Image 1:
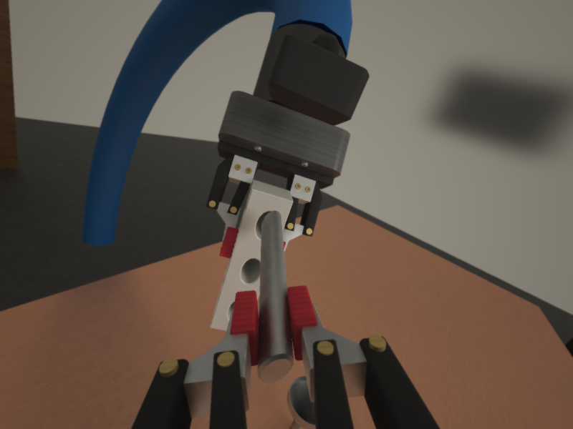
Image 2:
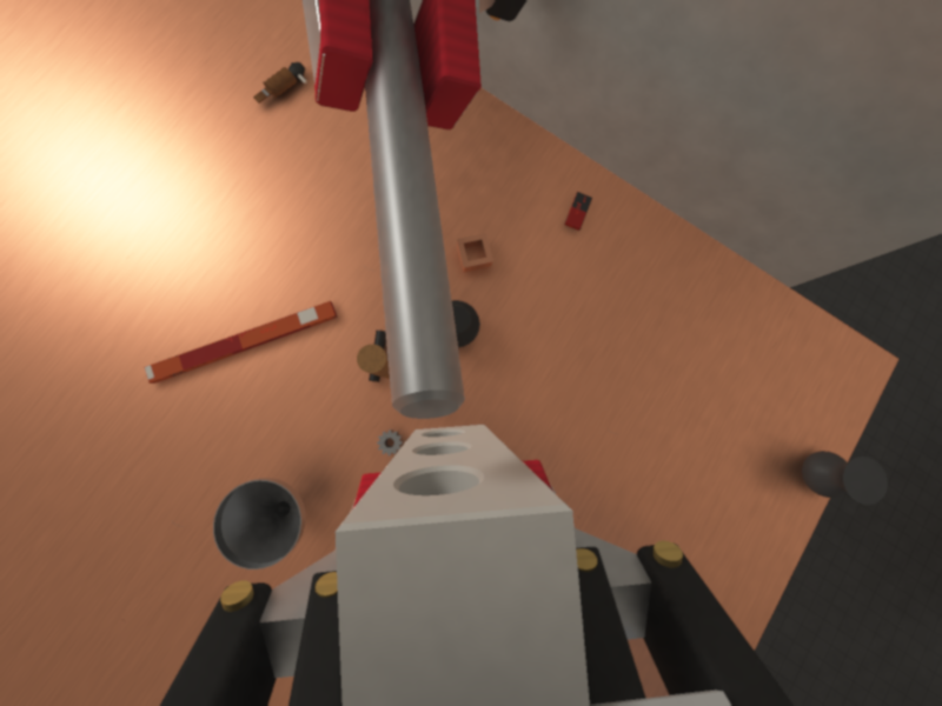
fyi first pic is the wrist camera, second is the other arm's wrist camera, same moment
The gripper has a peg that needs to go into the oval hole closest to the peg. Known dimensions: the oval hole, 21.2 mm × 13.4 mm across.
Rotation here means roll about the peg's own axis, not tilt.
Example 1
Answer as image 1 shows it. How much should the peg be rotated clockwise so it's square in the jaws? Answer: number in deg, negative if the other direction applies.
-23
